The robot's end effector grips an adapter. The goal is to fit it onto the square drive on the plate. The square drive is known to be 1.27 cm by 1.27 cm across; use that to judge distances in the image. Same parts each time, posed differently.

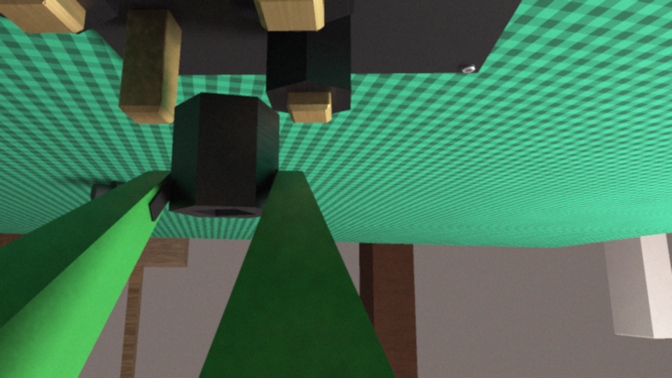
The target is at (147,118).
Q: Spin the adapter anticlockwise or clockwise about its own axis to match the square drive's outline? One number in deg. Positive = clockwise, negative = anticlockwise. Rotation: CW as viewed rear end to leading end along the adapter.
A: 15
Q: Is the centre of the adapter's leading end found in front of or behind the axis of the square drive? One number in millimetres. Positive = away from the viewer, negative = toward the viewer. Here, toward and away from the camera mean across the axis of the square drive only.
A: -19.3
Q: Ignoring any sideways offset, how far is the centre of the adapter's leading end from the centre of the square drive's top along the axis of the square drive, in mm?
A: 1.8 mm

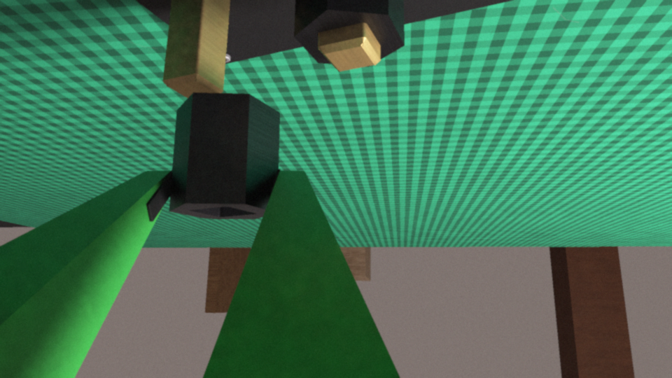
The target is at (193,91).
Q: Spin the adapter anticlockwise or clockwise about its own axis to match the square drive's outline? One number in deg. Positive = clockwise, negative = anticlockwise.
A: 3
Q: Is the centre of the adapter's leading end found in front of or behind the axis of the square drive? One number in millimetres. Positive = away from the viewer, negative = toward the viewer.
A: -7.3
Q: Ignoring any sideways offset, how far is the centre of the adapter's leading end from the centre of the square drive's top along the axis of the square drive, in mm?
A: 7.8 mm

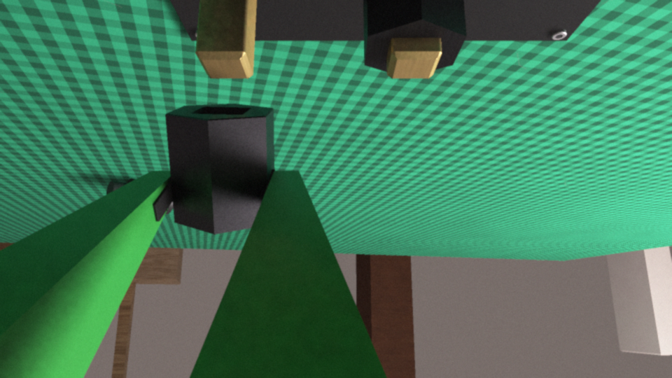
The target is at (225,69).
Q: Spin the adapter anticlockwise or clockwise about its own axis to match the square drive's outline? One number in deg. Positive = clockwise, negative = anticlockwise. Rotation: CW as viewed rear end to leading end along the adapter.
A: 0
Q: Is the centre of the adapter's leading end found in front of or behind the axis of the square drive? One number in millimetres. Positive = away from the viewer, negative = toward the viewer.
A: 1.9
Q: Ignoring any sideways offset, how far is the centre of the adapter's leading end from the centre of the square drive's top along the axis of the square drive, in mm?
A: 10.8 mm
